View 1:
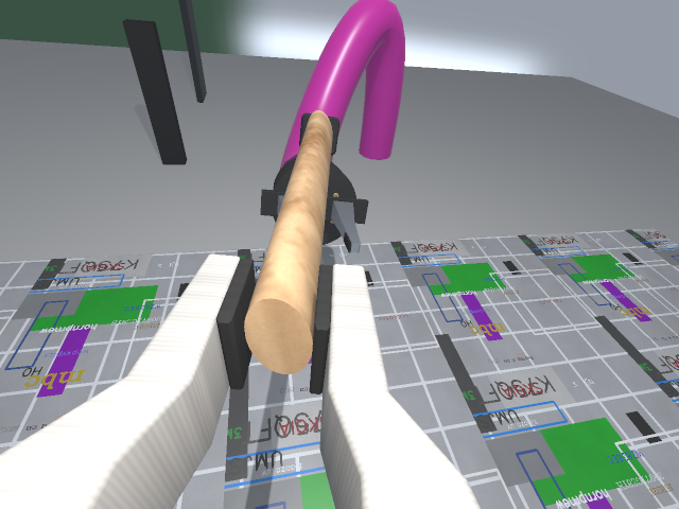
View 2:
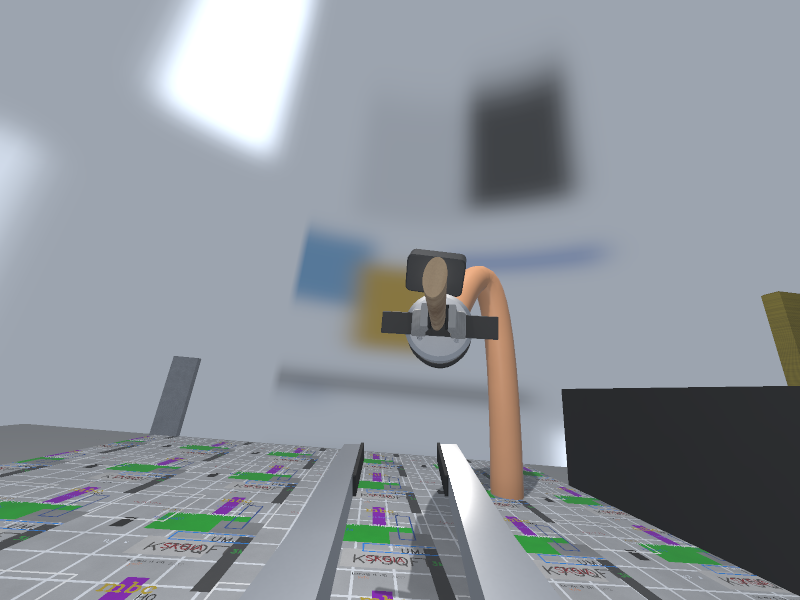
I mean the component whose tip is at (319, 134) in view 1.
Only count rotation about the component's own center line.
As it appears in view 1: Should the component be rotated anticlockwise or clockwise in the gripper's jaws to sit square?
clockwise

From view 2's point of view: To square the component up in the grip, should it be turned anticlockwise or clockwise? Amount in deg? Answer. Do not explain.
anticlockwise, 7°

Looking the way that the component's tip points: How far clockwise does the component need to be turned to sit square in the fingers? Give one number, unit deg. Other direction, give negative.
7
